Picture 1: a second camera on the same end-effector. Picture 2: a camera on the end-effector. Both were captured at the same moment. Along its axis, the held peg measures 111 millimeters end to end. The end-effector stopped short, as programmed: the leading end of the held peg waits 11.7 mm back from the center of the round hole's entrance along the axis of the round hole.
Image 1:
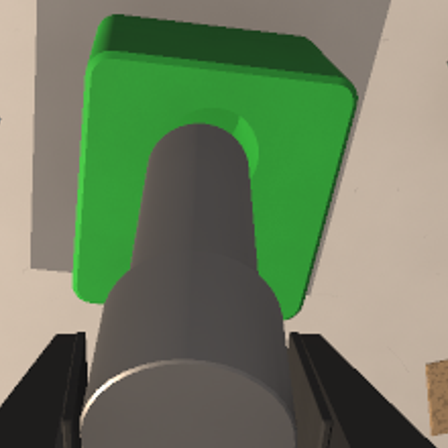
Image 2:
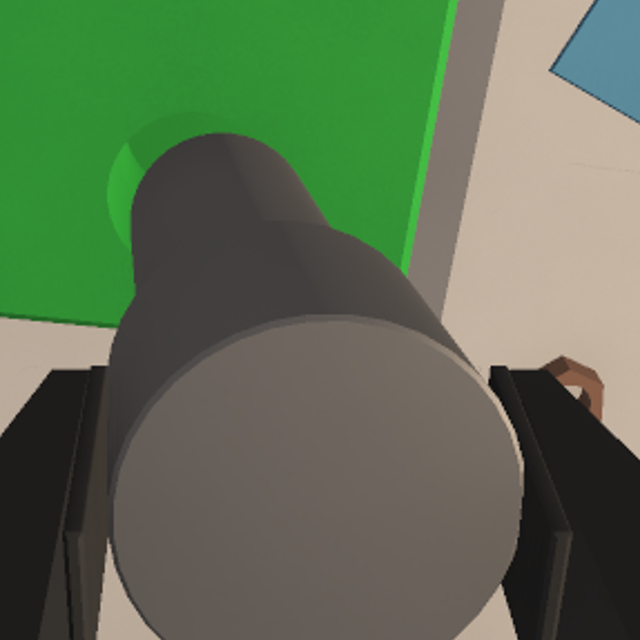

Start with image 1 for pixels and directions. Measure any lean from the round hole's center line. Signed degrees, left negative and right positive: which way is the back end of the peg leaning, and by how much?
-6°
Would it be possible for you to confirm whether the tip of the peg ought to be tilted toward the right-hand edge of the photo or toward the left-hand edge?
It ought to be tilted toward the left-hand edge.
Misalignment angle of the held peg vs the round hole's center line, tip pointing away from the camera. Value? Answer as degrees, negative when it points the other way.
-4
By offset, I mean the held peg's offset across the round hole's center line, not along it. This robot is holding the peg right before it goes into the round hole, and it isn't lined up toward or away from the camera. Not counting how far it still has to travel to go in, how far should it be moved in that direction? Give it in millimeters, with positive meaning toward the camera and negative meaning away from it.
-1 mm
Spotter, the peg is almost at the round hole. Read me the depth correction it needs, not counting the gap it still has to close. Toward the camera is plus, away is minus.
-1 mm
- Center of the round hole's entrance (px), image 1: [209, 157]
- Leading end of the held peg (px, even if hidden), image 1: [197, 169]
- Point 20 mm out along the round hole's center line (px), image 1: [215, 180]
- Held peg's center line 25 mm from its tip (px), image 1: [196, 210]
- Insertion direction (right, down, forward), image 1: [0.00, -0.55, 0.83]
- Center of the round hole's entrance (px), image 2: [193, 197]
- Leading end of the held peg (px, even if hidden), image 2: [219, 219]
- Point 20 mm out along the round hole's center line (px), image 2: [192, 235]
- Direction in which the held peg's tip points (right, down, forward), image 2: [-0.08, -0.36, 0.93]
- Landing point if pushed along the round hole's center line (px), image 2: [218, 198]
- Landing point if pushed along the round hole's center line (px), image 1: [195, 156]
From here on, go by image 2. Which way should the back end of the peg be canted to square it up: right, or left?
It should be canted left.
